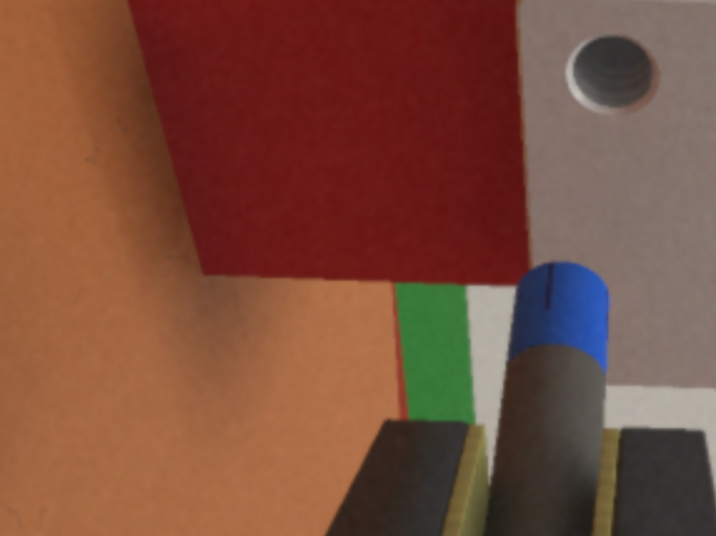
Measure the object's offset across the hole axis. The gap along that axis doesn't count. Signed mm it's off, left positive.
2.6 mm
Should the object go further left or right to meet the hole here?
right
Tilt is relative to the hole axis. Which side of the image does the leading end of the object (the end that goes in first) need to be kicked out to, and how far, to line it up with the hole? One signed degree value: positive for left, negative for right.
-2.1°
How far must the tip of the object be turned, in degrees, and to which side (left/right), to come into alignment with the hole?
2.1 degrees, right
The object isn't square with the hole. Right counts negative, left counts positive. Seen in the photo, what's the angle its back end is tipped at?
-2.1°
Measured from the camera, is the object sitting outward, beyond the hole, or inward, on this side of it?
Outward
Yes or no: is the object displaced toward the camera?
No
